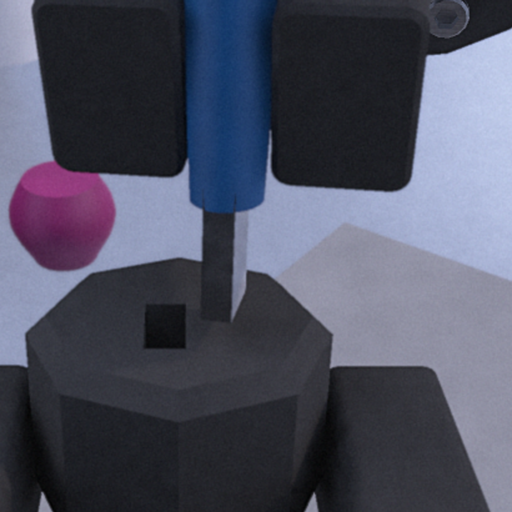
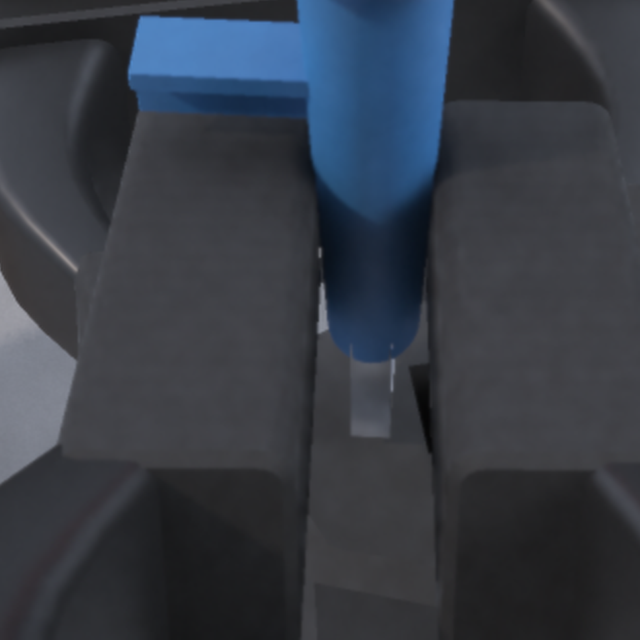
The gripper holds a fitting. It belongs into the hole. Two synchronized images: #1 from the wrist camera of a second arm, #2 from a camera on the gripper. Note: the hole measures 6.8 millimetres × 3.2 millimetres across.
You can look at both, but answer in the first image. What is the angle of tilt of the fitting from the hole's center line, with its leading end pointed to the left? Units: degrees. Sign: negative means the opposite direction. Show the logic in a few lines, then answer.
Leading end at (223,305)
20 mm back along its center line: (232,33)
If it were straight, that would be at (230,39)
The difference has a component of 1.7 px to the right
At about 15.06 px/mm, that's 1.7 / 15.06 = 0.1 mm
Its tail end leans asin(0.1 / 20) = 0° that way
Answer: 0

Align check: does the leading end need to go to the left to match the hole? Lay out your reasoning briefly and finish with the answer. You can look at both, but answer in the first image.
Leading end at (223,305), hole at (165,325)
Gap along the axis ≈ 1.8 mm
Pushed straight in, it lands at (222,326)
Its miss has a component of 57.8 px to the right
Scale that way ≈ 13.12 px/mm
Offset = 57.8 / 13.12 = 4.4 mm
Answer: yes

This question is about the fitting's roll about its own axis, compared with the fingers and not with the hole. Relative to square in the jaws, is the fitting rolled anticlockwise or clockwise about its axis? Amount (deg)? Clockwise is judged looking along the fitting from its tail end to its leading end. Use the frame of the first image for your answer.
clockwise, 3°

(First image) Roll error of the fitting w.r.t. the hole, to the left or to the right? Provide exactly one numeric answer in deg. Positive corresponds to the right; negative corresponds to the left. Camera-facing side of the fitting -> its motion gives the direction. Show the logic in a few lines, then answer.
Across its leading end, its midline runs from (208,304) to (238,307)
Matched to the hole, that would run from (208,305) to (238,305)
So it's rolled about 13° to the left
Answer: -13

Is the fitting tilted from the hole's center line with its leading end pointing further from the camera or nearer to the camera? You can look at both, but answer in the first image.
nearer
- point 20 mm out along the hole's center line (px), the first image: (164,65)
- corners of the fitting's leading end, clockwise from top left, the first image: (216,288), (245,291), (231,323), (200,320)
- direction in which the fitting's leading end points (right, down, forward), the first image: [-0.01, 0.89, 0.46]
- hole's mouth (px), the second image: (442,405)
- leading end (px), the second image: (373,396)
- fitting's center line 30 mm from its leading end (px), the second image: (375,58)
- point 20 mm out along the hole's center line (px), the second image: (451,181)
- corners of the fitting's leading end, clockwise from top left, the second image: (357,355), (394,356), (389,440), (351,438)
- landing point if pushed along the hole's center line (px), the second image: (373,414)
